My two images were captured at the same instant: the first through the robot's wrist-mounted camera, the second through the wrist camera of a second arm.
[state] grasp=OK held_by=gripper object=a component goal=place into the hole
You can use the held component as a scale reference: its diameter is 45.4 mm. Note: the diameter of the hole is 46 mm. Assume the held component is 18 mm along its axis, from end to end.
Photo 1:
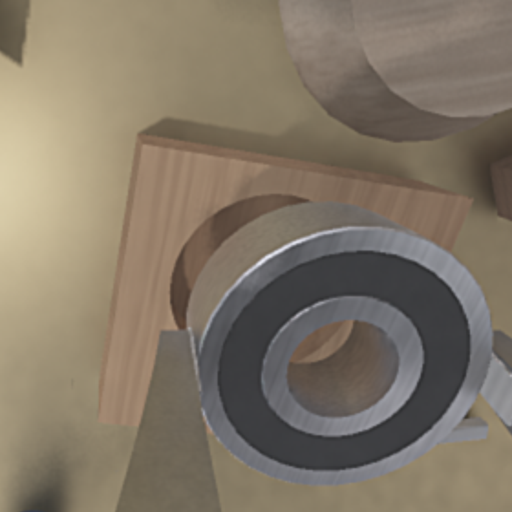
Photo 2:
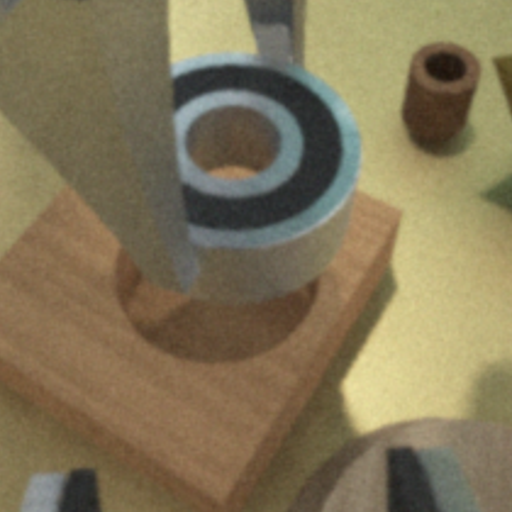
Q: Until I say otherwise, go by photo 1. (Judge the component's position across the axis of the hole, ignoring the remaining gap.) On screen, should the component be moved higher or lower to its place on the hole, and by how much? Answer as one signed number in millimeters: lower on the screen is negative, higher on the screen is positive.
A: -4.7 mm
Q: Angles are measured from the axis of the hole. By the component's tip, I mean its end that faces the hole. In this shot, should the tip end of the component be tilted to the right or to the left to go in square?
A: It should be tilted to the left.
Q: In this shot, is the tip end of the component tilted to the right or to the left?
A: It's tilted to the right.
